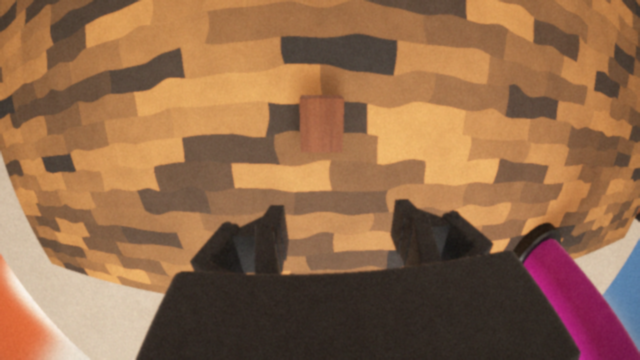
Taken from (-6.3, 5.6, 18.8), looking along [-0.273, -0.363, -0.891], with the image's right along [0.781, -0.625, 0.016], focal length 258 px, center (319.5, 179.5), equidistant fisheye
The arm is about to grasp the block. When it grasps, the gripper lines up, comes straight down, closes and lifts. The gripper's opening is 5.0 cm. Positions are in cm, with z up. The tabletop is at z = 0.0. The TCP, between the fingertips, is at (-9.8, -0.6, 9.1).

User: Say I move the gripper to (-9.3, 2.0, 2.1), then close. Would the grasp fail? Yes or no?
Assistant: Yes

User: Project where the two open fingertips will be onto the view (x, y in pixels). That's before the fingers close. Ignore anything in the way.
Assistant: (277, 130) and (351, 127)

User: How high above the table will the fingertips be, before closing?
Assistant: 2.1 cm
